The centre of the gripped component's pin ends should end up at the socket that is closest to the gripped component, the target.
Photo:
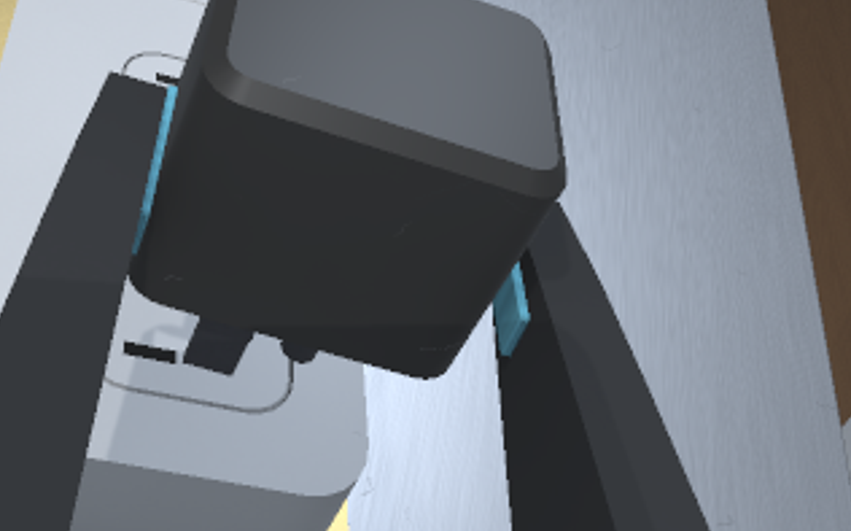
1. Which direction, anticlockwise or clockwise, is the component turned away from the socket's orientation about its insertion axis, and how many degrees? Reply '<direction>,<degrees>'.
clockwise,5
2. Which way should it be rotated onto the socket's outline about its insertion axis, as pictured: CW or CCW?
CCW
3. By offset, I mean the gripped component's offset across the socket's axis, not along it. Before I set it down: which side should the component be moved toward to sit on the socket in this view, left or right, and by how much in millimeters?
Left, 8.0 millimeters
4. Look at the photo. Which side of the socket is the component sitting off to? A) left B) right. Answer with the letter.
B
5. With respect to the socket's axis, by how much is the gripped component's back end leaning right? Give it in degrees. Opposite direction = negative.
1
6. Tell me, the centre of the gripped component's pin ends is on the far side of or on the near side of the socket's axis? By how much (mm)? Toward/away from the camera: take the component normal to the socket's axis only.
4.8 mm to the near side
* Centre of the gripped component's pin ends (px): x=252, y=337
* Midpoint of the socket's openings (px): x=192, y=321
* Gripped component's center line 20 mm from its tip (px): x=305, y=231
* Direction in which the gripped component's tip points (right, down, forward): [-0.34, 0.75, 0.57]
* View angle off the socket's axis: 42 deg
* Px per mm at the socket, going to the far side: 5.8
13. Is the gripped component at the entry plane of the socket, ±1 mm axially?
No
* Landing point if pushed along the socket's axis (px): x=236, y=372
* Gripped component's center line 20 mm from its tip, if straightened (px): x=303, y=229
